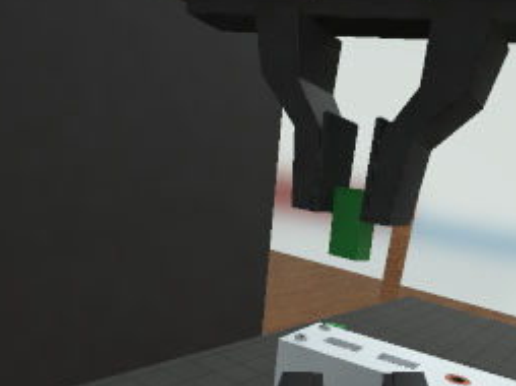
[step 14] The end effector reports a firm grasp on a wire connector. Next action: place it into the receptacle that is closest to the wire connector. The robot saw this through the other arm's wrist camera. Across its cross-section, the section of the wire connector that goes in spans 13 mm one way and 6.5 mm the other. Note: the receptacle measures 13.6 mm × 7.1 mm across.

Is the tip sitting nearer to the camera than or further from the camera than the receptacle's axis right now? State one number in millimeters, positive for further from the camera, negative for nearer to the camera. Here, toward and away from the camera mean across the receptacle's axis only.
4.9
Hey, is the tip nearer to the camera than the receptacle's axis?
No
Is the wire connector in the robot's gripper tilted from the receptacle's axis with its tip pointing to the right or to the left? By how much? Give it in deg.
2 degrees right
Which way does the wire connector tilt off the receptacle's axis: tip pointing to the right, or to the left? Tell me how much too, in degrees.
2 degrees right
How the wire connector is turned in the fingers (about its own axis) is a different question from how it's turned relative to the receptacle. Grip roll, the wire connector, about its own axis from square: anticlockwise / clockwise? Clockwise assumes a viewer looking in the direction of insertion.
Clockwise
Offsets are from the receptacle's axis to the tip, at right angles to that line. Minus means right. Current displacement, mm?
3.0 mm
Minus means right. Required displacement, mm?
-3.0 mm
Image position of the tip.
[348, 257]
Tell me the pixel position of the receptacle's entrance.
[343, 344]
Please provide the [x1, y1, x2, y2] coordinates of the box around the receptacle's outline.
[321, 336, 364, 352]
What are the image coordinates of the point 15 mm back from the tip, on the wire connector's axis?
[354, 210]
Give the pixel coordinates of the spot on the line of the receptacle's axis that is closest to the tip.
[357, 261]
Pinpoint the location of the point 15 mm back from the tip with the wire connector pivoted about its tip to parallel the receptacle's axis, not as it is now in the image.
[356, 210]
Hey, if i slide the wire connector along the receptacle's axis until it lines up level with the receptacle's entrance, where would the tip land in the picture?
[335, 338]
